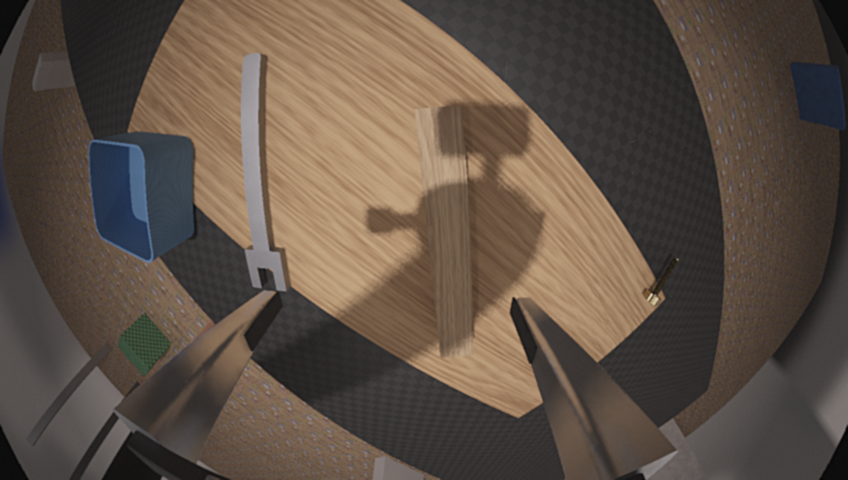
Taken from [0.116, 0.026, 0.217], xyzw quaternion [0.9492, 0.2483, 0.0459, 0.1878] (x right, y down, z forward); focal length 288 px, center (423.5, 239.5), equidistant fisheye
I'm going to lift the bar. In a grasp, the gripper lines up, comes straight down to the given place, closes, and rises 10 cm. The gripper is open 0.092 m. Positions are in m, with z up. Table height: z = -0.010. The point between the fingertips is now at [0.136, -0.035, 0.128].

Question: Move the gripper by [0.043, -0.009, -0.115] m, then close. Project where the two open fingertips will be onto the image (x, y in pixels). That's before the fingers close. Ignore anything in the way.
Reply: [392, 248] and [508, 250]

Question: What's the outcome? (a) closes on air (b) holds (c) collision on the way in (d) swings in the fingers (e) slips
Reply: b
